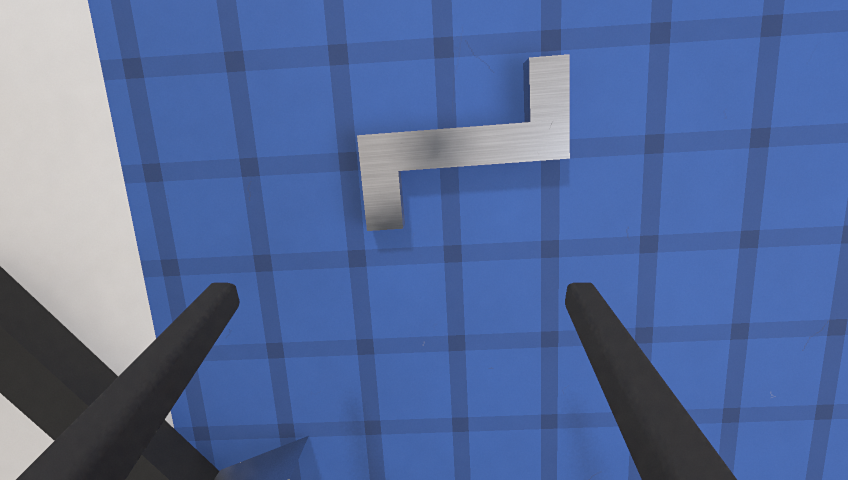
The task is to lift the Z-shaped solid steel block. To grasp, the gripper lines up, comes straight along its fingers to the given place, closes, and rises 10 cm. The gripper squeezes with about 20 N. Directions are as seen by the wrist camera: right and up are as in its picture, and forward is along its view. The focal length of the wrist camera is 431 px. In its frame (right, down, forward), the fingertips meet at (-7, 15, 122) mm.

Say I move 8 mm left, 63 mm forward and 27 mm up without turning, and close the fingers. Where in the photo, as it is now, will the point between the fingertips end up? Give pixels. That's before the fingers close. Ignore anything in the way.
(389, 212)

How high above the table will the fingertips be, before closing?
6 mm

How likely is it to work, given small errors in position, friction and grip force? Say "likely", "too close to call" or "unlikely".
likely

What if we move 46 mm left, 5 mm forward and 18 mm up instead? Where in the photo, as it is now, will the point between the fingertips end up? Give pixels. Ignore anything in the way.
(243, 230)

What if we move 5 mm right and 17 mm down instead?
(418, 353)

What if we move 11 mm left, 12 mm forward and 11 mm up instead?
(366, 254)

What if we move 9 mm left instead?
(369, 294)
